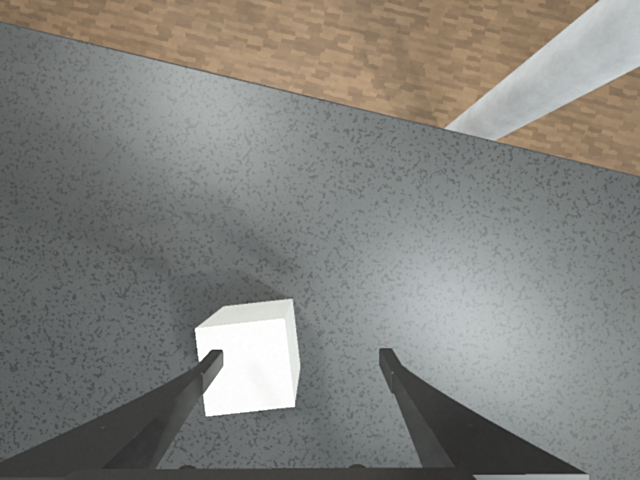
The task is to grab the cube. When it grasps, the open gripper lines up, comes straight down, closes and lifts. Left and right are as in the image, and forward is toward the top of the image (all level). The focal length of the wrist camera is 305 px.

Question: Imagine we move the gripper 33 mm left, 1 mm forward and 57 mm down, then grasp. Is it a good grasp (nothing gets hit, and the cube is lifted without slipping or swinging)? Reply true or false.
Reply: true
